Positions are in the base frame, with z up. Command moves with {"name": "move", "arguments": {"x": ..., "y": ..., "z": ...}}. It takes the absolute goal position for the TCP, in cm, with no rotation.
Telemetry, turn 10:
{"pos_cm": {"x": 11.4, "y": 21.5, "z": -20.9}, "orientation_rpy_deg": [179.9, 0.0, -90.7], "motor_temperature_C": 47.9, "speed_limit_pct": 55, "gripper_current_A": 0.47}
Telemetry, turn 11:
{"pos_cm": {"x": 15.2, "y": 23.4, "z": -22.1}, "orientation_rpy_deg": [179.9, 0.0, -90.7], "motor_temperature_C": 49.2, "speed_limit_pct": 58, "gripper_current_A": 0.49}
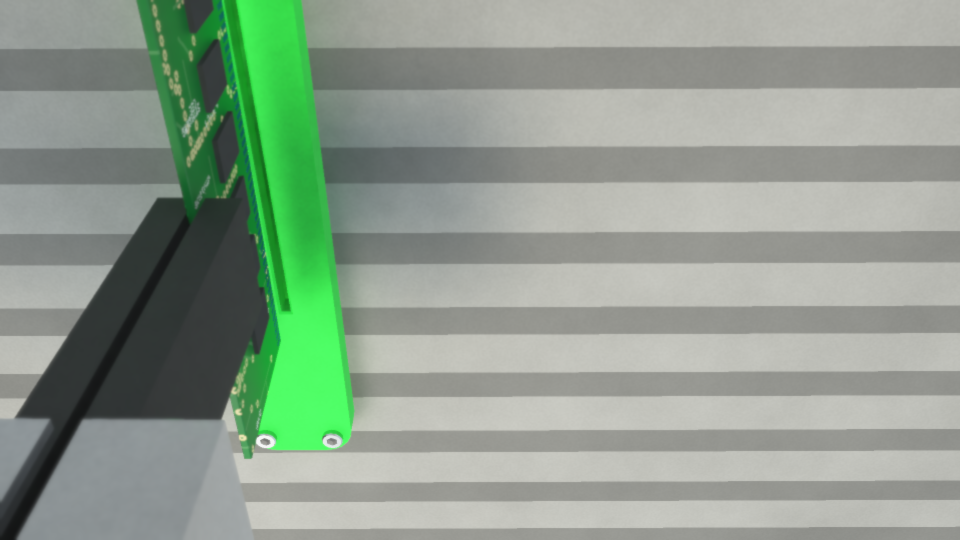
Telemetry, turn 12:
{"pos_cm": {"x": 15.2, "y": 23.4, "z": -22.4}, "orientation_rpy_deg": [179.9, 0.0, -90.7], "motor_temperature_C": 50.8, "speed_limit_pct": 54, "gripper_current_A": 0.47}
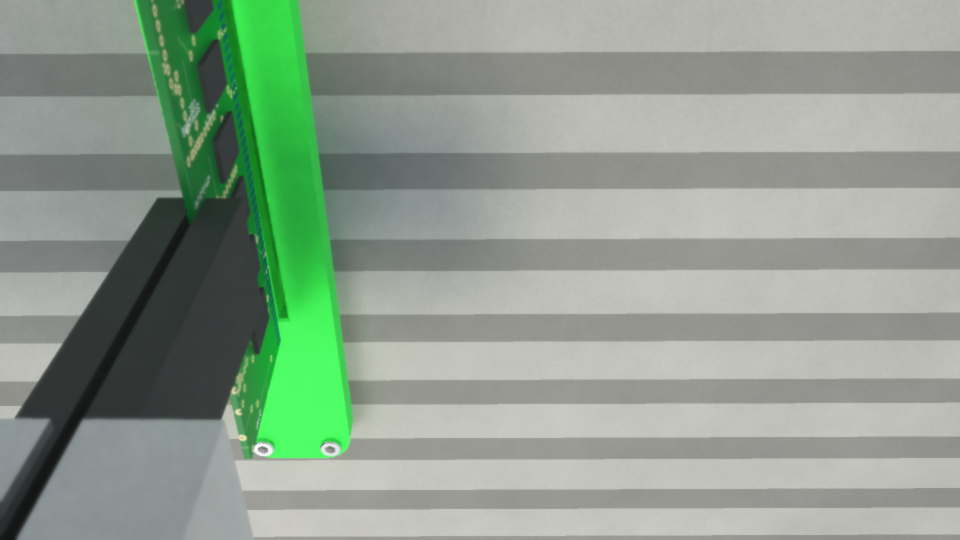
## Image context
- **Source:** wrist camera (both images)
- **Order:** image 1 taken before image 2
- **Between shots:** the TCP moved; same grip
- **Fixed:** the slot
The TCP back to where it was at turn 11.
{"name": "move", "arguments": {"x": 15.2, "y": 23.4, "z": -22.1}}
